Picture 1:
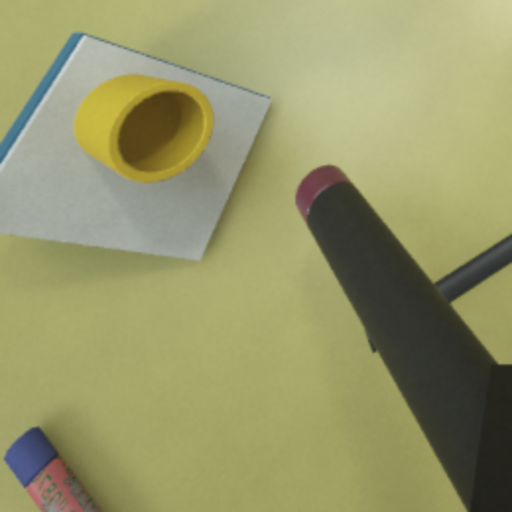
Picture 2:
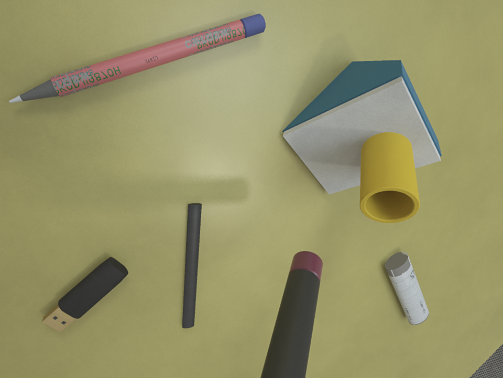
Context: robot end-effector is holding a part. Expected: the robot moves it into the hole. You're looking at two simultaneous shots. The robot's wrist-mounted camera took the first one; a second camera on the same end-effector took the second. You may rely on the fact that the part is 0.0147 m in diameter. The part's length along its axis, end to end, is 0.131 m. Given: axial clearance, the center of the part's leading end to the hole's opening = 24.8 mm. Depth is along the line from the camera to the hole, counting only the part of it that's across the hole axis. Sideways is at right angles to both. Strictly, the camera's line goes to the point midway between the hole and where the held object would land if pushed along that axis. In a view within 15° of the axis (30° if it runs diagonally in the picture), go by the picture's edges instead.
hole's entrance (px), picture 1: (164, 131)
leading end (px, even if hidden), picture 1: (321, 189)
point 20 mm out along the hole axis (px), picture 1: (189, 140)
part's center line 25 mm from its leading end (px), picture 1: (350, 233)
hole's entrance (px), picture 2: (388, 206)
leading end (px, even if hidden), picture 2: (307, 261)
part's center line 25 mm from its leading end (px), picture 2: (299, 301)
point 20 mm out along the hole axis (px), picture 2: (390, 241)
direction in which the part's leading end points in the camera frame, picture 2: [0.29, -0.51, 0.81]
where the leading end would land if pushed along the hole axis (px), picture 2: (313, 221)
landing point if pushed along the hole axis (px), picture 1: (280, 174)
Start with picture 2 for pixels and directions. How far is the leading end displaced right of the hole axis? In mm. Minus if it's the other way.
-36
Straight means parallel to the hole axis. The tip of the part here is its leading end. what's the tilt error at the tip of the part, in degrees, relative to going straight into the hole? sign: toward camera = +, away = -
-15.9°
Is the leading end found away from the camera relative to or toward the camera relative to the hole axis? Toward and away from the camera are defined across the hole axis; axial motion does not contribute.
away
